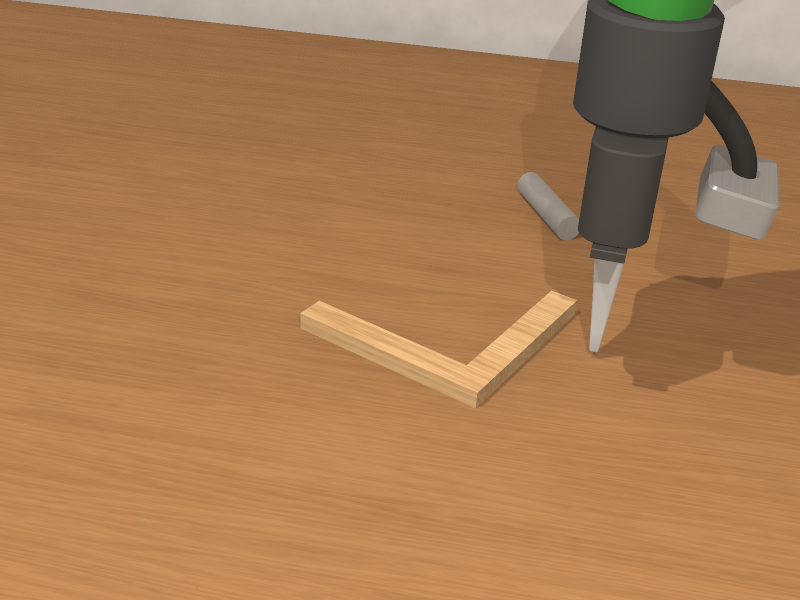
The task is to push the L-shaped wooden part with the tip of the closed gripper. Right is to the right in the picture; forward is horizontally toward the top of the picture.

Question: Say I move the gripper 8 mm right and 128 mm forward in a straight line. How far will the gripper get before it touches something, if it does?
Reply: All the way
